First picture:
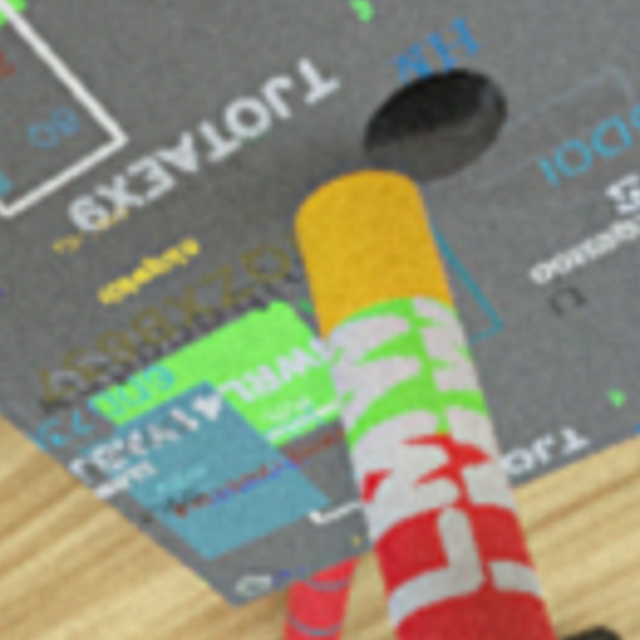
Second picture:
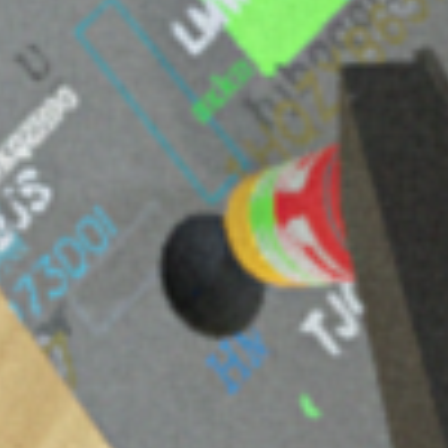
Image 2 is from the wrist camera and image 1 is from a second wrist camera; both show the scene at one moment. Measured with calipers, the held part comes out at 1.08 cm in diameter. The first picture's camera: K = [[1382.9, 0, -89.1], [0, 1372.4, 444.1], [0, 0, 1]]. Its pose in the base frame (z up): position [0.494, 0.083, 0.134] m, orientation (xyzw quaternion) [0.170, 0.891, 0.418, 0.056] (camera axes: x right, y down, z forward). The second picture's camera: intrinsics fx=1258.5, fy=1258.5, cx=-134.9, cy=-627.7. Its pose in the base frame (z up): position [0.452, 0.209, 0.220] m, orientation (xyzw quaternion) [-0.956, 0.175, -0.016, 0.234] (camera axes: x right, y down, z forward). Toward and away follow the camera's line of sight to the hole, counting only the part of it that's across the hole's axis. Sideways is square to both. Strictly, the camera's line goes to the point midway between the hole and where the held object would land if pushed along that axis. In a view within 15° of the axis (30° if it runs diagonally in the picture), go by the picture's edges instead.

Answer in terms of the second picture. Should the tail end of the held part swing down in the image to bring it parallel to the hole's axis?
yes
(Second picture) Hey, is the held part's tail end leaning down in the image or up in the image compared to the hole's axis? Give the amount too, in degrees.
9.1° up
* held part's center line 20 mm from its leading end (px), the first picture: (405, 389)
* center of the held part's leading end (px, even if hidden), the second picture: (271, 227)
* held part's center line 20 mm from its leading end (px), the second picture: (311, 220)
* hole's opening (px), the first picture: (434, 128)
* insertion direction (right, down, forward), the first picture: [-0.04, -0.76, 0.64]
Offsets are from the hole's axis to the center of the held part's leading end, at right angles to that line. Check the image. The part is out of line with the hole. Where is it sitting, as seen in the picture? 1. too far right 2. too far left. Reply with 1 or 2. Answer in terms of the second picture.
1
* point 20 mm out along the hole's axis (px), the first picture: (506, 282)
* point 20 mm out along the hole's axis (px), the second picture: (249, 310)
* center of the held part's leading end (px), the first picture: (354, 204)
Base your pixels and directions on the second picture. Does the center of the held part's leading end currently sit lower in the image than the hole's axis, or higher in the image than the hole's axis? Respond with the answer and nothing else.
higher
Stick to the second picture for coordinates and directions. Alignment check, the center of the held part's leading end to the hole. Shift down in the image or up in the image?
down
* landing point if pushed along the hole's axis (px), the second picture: (264, 222)
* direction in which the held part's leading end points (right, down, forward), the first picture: [-0.04, -0.86, 0.52]
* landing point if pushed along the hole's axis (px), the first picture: (344, 177)
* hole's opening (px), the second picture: (212, 274)
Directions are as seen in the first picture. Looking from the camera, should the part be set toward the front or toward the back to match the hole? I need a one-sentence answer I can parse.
It should be set toward the front.
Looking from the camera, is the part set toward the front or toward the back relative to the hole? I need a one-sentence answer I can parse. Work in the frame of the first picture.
It is set toward the back.
